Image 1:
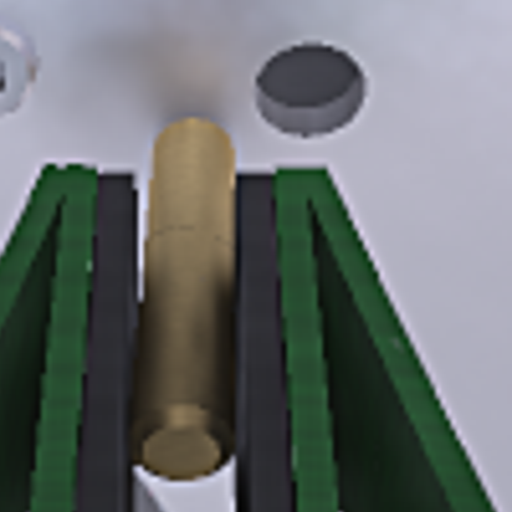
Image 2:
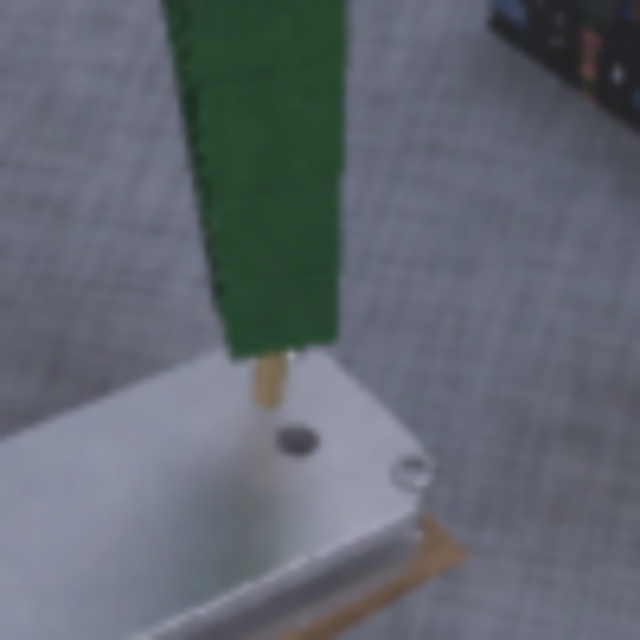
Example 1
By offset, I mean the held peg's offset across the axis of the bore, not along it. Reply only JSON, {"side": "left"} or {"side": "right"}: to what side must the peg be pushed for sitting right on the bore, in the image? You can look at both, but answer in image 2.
{"side": "right"}

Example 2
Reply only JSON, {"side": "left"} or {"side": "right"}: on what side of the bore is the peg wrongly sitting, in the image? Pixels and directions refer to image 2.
{"side": "left"}

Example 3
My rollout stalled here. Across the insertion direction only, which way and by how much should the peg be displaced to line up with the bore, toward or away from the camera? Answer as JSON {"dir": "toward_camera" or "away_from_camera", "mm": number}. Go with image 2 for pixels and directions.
{"dir": "toward_camera", "mm": 5.7}

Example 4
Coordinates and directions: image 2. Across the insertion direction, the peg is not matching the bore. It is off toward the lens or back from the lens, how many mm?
Back from the lens, 5.7 mm.

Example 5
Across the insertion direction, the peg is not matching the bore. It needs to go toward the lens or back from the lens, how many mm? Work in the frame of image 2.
Toward the lens, 5.7 mm.
